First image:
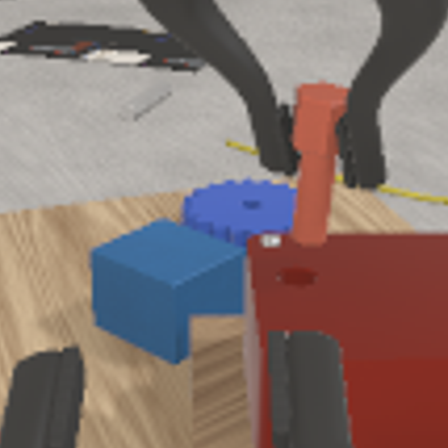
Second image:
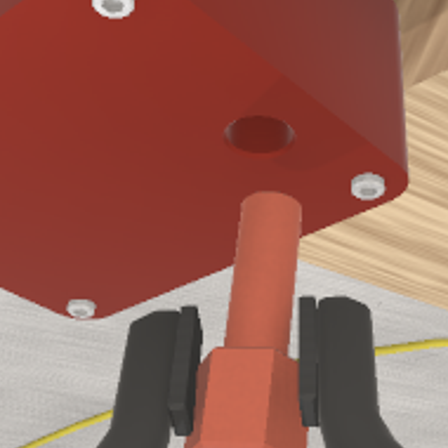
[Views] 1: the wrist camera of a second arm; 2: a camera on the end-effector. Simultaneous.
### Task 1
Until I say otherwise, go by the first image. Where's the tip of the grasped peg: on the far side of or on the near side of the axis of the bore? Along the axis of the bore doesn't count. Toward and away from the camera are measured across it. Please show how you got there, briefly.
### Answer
The first image: tip at (308, 238), bore at (298, 276)
The second image: tip at (272, 206), bore at (259, 138)
Let g be the gap along the axis, d the offset away from the first image's camera, and s the offset to the right in the first image
s ≈ 1.8 mm
In the first image it looks 8.1 mm out along the axis: 0.89 g + 0.46 d = 8.1
In the second image it looks 1.9 mm across the axis (right is positive): 0.57 d - 0.82 s = 1.9
Solving: g = 6.0 mm, d = 5.9 mm
So: far side
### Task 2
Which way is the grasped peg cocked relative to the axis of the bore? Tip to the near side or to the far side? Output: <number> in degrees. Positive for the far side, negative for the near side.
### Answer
2
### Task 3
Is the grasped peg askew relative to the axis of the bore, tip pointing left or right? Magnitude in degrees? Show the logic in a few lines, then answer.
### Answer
Tip at (308, 238)
30 mm back along its center line: (325, 107)
If it were straight, that would be at (315, 104)
The difference has a component of 10.4 px right
At about 4.95 px/mm, that's 10.4 / 4.95 = 2.1 mm
Its rear end leans asin(2.1 / 30) = 4° that way, so its tip points left
So: 4° left
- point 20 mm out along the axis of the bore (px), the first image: (302, 188)
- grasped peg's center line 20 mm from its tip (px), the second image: (255, 353)
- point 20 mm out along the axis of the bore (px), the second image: (255, 281)
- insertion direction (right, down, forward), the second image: [0.02, -0.86, 0.51]
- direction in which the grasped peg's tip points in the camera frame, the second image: [0.09, -0.86, 0.50]
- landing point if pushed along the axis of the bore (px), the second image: (273, 165)
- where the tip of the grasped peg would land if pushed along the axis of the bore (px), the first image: (307, 264)
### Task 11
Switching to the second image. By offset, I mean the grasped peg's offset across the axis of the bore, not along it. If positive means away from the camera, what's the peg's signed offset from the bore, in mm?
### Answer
+5.9 mm
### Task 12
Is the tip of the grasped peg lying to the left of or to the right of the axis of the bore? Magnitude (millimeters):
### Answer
1.8 mm right
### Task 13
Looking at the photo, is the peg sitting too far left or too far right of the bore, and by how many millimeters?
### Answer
Too far right, 1.8 mm
